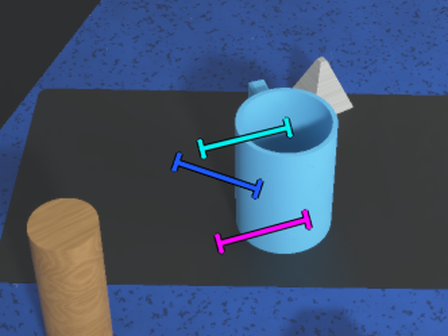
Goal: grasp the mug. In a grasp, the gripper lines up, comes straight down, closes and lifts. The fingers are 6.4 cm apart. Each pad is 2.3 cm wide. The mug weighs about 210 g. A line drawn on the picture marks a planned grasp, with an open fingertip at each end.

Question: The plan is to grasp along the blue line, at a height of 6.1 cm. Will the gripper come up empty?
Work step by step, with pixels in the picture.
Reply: Open fingertips: (176, 162) and (257, 189)
Way in: a finger hits the mug at (266, 153).
Answer: Yes
